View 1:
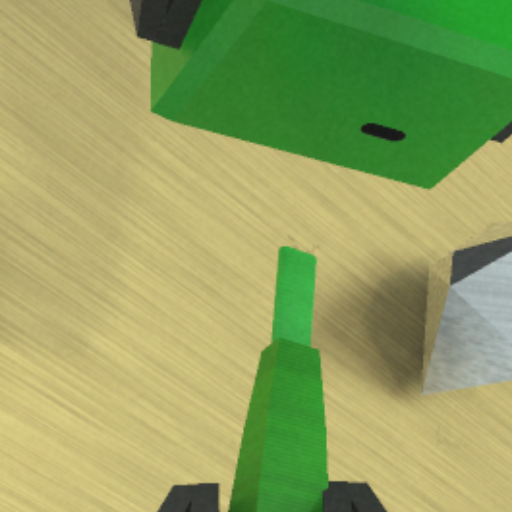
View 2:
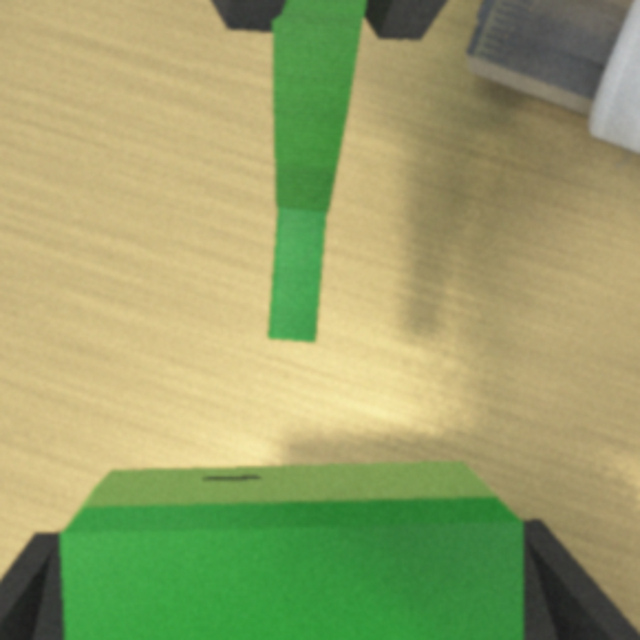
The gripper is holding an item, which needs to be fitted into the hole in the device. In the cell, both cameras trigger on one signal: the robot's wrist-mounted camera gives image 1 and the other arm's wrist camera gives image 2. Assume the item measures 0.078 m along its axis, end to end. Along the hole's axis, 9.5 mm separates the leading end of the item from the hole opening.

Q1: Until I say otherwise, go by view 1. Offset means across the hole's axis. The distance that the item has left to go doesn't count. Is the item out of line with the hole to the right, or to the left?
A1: left
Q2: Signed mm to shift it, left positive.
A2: -8 mm
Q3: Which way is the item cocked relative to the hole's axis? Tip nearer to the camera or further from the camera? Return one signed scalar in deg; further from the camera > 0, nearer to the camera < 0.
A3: 3
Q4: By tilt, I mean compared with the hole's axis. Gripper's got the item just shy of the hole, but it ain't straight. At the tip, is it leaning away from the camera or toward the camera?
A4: Away
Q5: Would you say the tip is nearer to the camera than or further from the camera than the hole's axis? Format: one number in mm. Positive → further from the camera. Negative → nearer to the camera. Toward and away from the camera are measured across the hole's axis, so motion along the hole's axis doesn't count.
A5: 4
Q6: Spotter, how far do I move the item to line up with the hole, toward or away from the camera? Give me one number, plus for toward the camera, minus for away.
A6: +4 mm
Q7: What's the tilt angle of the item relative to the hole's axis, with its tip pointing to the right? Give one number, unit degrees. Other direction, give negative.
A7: 5
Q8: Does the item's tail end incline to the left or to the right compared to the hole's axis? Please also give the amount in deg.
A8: Left, 5 degrees
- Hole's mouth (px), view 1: (383, 132)
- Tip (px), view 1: (297, 253)
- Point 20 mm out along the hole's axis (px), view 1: (393, 333)
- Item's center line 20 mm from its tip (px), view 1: (282, 453)
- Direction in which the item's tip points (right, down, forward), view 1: [0.07, -0.93, 0.35]
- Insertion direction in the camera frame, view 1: [-0.02, -0.95, 0.30]
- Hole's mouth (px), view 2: (232, 478)
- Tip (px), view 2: (291, 341)
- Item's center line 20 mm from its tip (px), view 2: (313, 74)
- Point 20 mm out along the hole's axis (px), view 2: (223, 199)
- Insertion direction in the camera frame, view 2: [0.02, 0.98, 0.18]
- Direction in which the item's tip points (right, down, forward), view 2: [-0.09, 0.98, 0.18]
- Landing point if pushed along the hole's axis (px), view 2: (294, 462)
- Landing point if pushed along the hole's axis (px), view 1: (295, 162)
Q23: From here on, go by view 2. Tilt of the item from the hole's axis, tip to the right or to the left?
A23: Left
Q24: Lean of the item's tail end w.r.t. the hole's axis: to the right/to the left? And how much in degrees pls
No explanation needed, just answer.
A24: Right, 6 degrees
